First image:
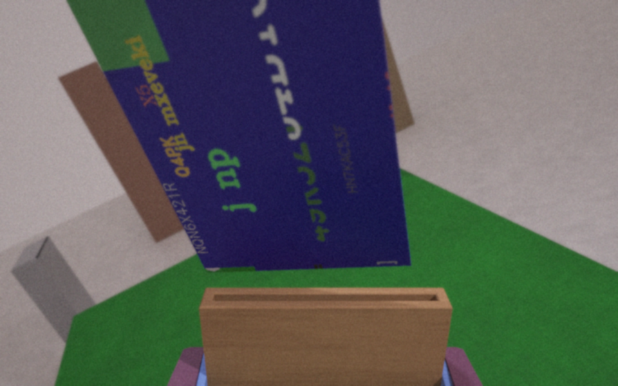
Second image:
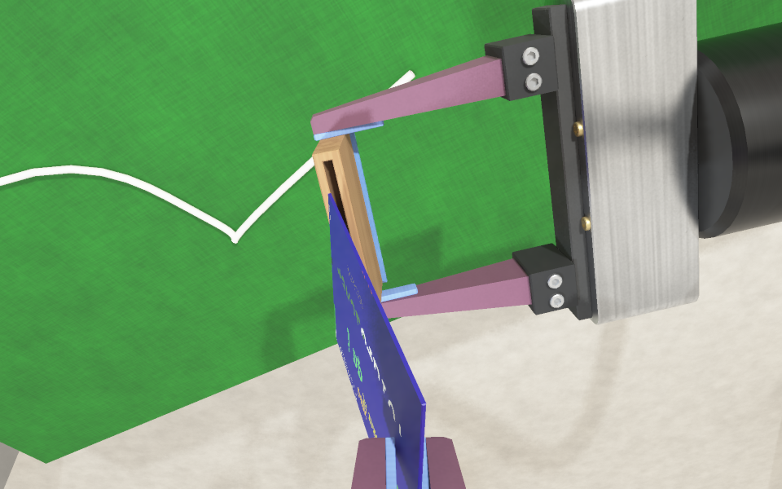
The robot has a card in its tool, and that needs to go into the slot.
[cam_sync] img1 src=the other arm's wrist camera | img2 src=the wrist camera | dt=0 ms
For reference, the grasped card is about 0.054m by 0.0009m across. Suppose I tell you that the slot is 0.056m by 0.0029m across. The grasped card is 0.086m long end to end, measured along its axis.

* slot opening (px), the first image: (325, 296)
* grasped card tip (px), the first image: (303, 268)
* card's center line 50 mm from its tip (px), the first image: (247, 95)
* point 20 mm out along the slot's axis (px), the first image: (326, 225)
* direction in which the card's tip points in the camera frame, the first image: [0.22, 0.76, 0.61]
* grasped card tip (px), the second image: (333, 269)
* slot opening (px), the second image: (347, 245)
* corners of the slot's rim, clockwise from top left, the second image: (322, 162), (332, 160), (370, 320), (361, 322)
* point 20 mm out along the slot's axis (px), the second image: (342, 271)
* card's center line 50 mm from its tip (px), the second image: (373, 377)
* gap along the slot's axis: 4.7 mm
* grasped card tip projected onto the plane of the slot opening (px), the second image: (334, 263)
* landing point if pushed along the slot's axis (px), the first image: (303, 284)
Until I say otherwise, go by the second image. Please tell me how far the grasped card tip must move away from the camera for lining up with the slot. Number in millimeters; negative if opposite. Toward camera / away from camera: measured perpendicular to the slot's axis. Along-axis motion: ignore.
-7.2
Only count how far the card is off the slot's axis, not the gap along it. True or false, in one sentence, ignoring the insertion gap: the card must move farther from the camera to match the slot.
False, it must not move farther from the camera.
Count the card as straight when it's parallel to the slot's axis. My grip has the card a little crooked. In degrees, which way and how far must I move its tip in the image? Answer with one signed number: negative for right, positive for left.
-19°
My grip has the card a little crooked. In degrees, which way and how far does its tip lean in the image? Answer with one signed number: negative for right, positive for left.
19°
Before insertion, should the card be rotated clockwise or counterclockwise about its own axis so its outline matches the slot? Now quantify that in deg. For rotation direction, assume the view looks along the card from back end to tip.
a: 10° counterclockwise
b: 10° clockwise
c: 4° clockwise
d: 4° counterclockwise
a
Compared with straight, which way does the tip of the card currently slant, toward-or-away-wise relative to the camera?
Toward the camera
